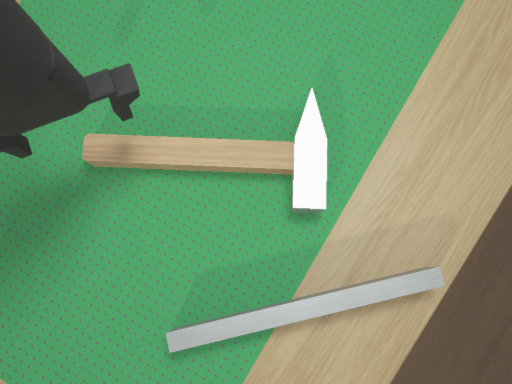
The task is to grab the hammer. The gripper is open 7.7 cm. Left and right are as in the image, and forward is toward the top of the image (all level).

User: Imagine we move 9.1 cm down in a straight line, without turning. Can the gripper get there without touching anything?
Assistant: No
